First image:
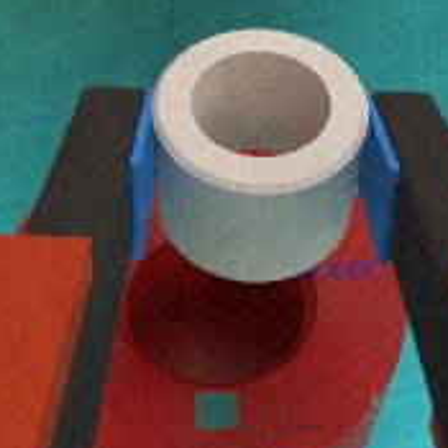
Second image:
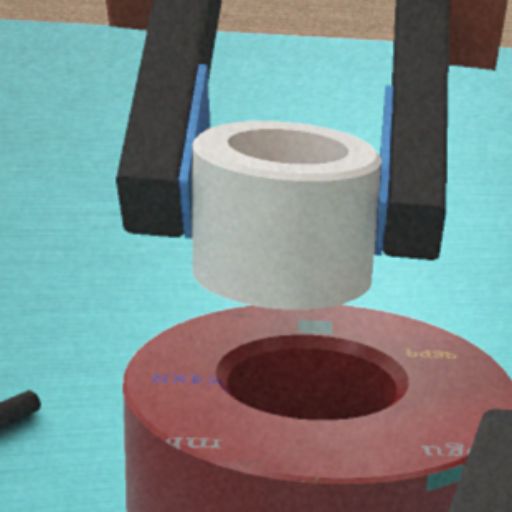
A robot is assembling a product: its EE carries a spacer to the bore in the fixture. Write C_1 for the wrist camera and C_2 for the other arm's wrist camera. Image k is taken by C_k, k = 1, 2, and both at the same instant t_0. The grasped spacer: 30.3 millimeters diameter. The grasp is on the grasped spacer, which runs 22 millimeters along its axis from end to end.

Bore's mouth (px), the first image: [215, 296]
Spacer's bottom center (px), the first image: [254, 198]
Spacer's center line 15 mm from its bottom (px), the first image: [258, 136]
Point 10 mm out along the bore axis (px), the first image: [216, 264]
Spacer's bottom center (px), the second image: [283, 274]
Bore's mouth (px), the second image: [313, 374]
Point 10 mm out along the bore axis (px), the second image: [316, 325]
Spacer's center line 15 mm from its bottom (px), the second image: [287, 189]
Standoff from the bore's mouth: 21.3 mm
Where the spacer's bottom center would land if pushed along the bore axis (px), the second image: [279, 384]
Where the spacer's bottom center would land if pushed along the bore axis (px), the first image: [249, 272]
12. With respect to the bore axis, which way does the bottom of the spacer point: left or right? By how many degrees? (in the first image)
0°
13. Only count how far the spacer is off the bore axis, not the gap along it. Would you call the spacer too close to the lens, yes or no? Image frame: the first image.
No
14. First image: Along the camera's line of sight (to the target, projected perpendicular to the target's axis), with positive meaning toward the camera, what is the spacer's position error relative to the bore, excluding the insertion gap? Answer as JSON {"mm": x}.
{"mm": -5.1}
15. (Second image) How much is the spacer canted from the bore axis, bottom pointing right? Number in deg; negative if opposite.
0
